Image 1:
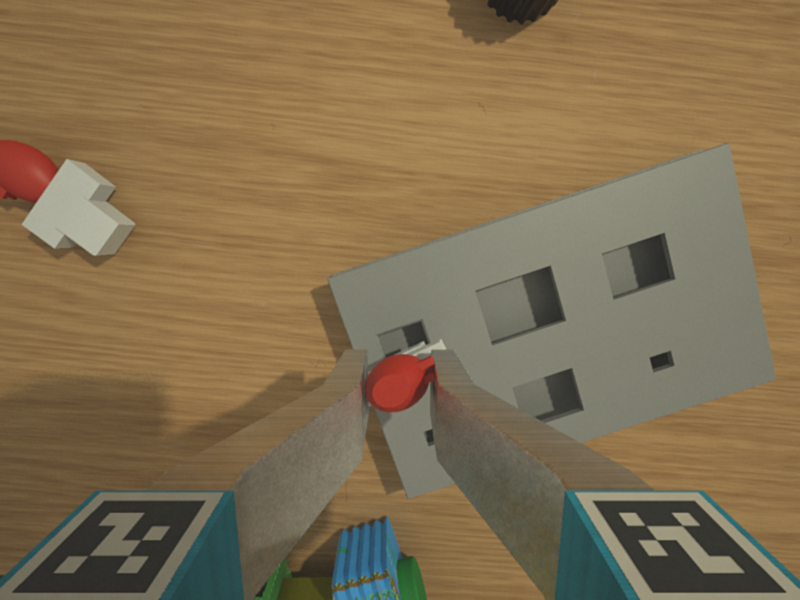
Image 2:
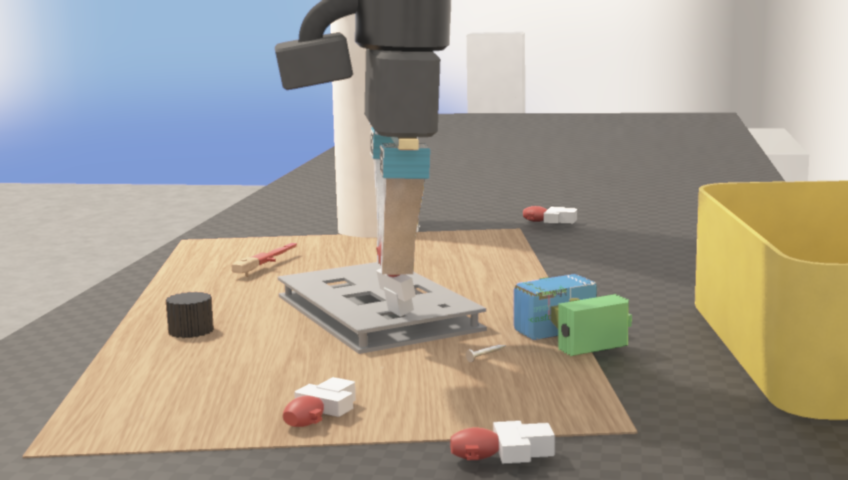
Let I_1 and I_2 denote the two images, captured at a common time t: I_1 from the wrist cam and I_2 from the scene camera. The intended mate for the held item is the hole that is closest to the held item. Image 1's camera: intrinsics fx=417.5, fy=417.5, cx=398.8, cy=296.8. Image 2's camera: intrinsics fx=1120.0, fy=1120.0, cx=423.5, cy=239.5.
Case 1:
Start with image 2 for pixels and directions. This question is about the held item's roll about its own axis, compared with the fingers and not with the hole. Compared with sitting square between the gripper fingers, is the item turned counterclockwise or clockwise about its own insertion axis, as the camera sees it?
Counterclockwise
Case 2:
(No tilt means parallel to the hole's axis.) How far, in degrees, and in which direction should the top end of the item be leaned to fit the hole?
8° to the right
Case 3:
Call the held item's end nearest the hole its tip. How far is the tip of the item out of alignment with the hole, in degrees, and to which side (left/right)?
8 degrees, right
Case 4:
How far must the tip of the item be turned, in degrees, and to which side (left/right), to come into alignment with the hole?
8 degrees, left
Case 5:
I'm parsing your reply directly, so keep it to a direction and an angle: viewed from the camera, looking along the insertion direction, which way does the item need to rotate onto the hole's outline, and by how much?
clockwise 8°
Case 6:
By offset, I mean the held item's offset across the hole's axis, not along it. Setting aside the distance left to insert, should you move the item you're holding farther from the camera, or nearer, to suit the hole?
Nearer
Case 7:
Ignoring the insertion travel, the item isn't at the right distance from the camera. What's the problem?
It's too far from the camera.
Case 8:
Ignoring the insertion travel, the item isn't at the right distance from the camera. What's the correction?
Bring it closer to the camera.
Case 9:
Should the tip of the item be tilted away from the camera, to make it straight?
No
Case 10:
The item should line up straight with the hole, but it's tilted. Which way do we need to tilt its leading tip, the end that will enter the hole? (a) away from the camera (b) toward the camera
b
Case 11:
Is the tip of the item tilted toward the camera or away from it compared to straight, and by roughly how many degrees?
Away from the camera, 10°
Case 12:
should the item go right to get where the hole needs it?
no
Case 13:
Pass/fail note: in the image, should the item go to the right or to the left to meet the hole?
To the left
